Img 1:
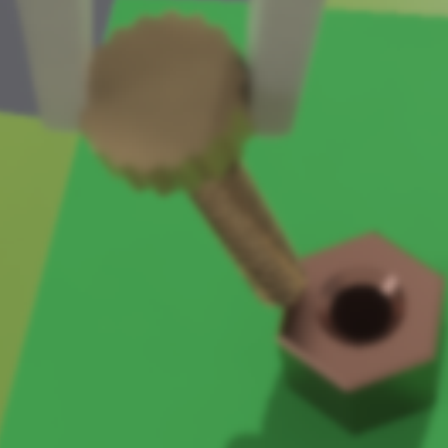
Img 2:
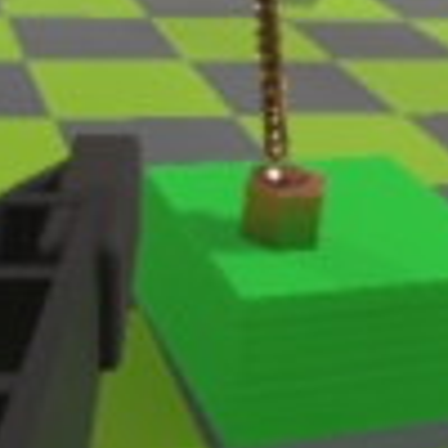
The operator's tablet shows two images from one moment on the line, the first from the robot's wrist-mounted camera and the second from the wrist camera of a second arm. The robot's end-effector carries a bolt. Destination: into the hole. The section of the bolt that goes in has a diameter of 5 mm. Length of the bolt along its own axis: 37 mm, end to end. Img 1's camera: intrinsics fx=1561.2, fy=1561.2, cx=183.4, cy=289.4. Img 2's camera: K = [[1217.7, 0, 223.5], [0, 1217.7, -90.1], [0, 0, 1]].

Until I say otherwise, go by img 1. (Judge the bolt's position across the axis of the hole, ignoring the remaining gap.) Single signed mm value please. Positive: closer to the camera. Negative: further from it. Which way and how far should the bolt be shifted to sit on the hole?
3.2
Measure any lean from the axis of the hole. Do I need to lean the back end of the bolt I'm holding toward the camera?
No.
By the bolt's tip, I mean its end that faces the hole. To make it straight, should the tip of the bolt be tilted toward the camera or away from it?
The tip should be tilted 6° toward the camera.
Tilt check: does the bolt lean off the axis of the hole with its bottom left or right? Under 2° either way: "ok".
right
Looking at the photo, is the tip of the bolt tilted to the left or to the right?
To the right.
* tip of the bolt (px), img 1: [280, 282]
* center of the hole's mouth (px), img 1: [360, 306]
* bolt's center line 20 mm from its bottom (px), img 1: [223, 192]
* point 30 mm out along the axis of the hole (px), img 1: [336, 117]
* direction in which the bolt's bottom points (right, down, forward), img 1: [0.28, 0.34, 0.90]
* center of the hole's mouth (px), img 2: [286, 177]
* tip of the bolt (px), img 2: [276, 158]
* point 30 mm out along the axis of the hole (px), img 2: [303, 15]
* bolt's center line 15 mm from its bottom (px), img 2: [271, 79]
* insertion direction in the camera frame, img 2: [-0.09, 0.98, 0.17]
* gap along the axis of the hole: 0.8 mm
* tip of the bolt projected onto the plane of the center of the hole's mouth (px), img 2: [276, 162]
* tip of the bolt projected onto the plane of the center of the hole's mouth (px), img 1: [281, 287]
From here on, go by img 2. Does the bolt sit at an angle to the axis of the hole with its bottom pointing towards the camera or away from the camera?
towards
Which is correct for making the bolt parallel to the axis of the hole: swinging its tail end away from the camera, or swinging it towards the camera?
towards
